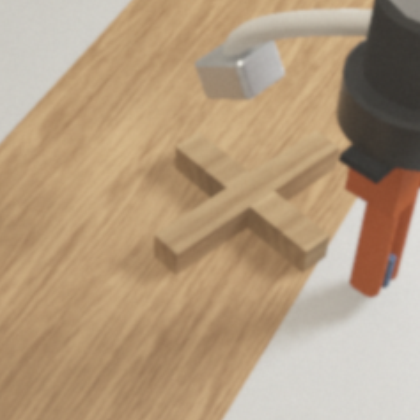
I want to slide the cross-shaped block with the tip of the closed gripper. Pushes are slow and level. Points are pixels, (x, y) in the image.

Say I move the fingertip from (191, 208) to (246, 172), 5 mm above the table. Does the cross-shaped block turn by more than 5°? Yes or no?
Yes
